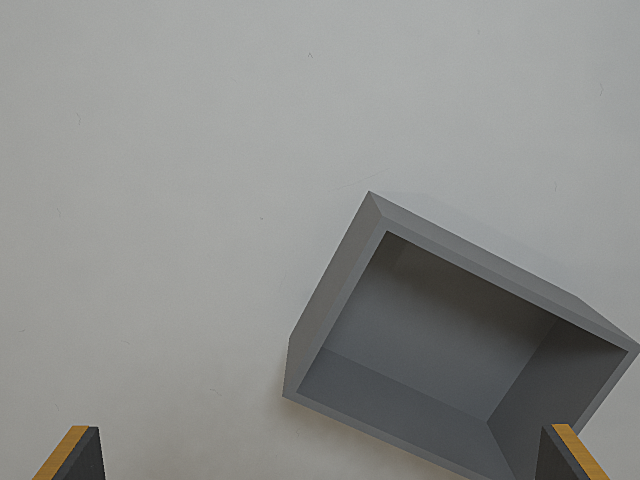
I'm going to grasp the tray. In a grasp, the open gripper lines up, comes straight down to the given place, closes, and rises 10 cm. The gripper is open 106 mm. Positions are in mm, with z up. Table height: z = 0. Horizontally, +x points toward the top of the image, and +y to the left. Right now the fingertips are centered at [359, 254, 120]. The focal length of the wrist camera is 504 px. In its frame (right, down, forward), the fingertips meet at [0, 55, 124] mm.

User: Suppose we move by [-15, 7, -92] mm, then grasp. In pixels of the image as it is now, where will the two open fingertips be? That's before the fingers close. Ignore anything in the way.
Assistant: [180, 344] and [427, 343]

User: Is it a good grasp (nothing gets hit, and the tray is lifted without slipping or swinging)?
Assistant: Yes.
